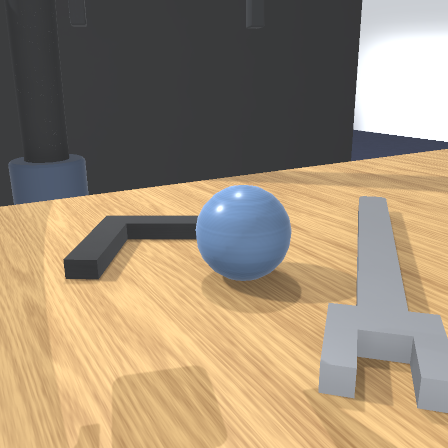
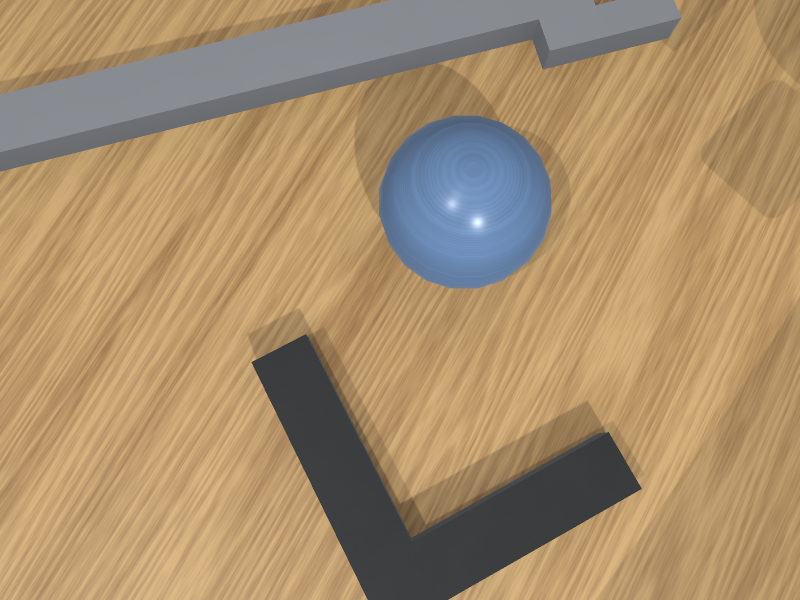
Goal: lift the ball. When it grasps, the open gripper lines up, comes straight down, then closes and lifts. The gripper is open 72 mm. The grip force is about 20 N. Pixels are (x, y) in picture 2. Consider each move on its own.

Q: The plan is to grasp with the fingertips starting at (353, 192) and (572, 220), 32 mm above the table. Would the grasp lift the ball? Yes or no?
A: Yes

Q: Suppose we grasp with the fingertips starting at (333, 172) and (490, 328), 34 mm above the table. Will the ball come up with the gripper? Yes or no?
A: No

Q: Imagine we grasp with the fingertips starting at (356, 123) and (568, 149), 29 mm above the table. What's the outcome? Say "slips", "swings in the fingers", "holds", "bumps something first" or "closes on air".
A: slips

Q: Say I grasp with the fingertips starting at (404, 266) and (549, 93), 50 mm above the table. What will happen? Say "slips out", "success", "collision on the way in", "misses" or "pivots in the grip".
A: slips out

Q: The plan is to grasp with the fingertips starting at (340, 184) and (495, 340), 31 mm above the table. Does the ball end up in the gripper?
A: No.

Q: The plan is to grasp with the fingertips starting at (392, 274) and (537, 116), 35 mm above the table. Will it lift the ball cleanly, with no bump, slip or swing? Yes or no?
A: Yes

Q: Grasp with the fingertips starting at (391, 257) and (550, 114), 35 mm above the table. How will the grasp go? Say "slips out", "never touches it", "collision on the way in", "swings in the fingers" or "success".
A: success

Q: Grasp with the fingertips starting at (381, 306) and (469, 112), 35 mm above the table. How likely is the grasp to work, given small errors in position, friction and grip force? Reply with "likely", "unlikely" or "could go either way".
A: could go either way

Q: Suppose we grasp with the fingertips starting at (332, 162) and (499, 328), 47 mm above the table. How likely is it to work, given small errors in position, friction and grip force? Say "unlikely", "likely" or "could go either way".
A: unlikely

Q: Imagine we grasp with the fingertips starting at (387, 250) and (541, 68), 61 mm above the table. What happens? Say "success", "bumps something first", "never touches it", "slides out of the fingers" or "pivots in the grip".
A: never touches it
